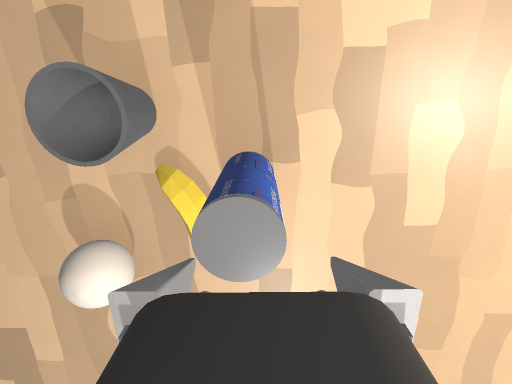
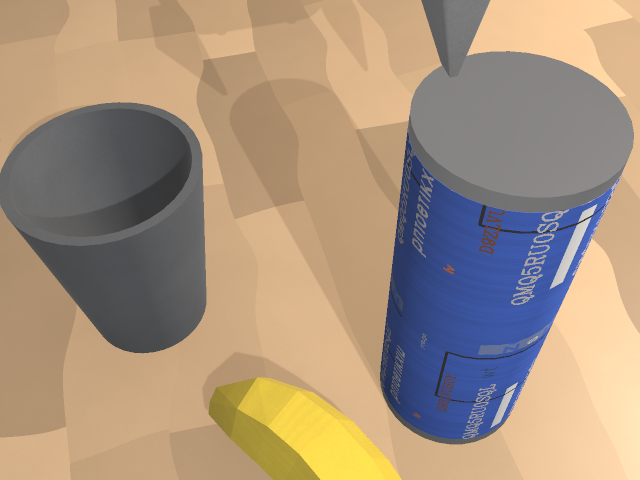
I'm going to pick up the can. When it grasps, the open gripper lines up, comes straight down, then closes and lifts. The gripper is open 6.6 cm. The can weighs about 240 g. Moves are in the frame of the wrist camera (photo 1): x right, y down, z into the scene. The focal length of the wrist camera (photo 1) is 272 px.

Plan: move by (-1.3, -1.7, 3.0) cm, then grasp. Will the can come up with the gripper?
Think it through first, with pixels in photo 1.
Open fingertips: (185, 221) and (295, 220)
Their height above the table: 11.9 cm
Way in: clear.
The fingers overlap it by 1.5 cm from their tips.
Width at the pads: 5.2 cm
Once gripped, the pads press on it head-on.
Weight: about 240 g
Center of mass: (245, 199), 0.6 cm horizontally from the middle of where it's gripped
The pads can hold that.
Answer: Yes.

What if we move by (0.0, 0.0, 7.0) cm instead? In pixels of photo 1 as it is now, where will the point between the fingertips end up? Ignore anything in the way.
(260, 237)

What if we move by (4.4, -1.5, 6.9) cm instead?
(319, 217)

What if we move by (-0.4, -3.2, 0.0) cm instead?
(253, 196)
